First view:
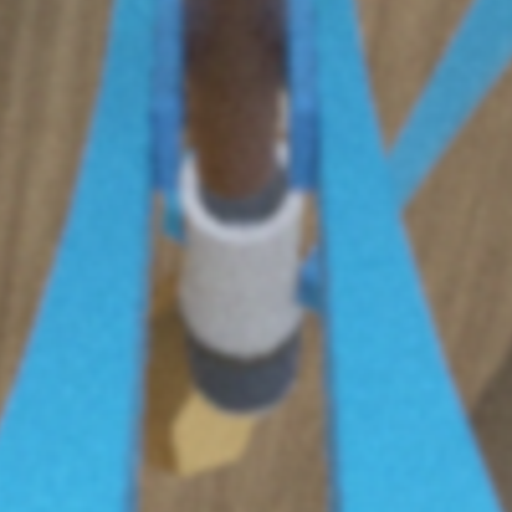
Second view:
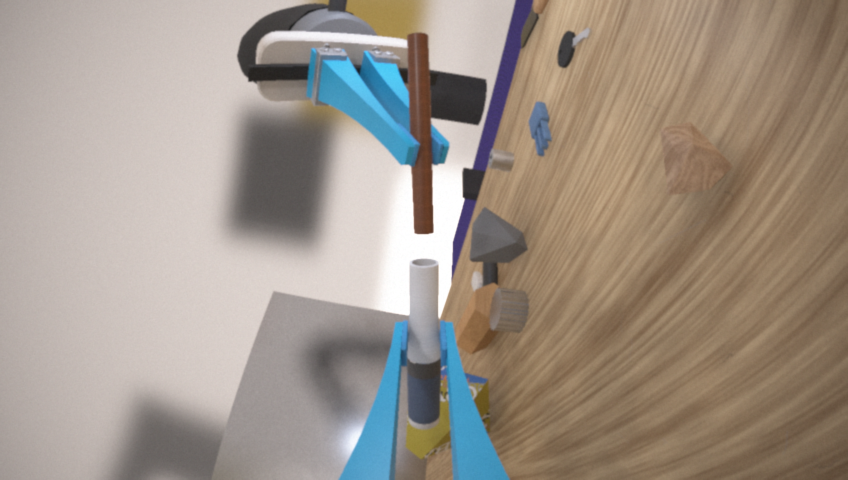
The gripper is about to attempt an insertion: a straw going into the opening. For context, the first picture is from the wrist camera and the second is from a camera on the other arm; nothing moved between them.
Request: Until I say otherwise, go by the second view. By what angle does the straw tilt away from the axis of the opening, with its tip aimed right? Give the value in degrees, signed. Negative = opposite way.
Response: +1.8
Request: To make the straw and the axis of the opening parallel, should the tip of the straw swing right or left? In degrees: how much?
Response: Left, 1.8°
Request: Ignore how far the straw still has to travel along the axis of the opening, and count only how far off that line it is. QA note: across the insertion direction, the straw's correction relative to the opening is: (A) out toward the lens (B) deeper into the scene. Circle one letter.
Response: A
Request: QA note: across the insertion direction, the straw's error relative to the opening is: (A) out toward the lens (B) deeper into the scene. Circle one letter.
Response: B
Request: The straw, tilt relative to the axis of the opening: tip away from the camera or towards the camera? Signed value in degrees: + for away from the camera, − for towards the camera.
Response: -2.3
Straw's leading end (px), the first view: (234, 159)
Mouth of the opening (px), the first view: (242, 185)
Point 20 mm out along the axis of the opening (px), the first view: (241, 122)
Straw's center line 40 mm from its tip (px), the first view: (234, 25)
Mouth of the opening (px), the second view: (424, 262)
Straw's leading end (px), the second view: (423, 233)
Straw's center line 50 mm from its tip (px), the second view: (420, 115)
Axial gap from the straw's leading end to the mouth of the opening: 12.7 mm
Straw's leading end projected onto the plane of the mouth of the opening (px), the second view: (423, 261)
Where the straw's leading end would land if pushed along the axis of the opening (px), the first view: (235, 196)
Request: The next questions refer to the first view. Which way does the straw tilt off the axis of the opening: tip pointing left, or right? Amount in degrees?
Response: Left, 0.4°
